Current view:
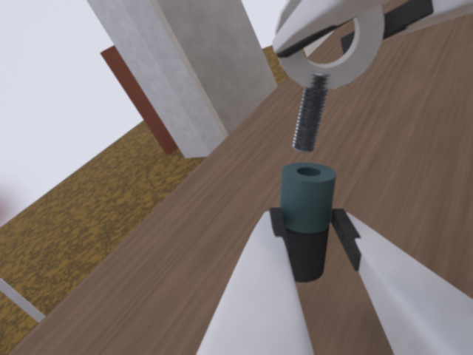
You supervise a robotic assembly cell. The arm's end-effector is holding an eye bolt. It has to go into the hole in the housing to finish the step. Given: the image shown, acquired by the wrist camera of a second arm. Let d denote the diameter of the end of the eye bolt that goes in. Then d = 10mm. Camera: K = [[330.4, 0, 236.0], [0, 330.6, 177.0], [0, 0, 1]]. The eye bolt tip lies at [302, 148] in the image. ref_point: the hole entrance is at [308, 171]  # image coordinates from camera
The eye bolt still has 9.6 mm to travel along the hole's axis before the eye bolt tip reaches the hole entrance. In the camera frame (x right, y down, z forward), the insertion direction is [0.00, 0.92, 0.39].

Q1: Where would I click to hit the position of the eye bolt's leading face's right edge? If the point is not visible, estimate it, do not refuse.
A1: [313, 150]

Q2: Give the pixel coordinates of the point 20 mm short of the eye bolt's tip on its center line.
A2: [312, 105]

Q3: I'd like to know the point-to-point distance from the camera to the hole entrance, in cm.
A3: 15.1 cm

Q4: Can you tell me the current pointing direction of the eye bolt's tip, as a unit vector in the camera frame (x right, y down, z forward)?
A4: [-0.10, 0.85, 0.52]

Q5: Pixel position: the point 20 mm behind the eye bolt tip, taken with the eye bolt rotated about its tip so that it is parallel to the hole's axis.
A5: [306, 103]

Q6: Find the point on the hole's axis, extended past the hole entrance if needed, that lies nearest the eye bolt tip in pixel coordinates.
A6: [310, 151]

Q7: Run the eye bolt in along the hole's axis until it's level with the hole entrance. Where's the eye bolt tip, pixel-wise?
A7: [301, 168]

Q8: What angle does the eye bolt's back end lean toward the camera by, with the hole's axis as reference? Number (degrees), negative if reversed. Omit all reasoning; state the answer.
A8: 7

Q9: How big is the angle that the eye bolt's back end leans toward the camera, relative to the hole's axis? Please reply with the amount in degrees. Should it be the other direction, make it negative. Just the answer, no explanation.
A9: 7

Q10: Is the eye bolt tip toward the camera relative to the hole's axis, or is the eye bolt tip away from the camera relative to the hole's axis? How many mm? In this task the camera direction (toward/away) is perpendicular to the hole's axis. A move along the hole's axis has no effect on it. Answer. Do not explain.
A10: 3 mm away

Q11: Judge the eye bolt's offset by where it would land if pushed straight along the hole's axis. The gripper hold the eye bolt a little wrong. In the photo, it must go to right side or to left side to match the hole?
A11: Right side

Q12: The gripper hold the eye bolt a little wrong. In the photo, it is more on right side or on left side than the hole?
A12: Left side

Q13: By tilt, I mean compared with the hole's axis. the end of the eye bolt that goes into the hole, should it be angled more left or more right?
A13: right
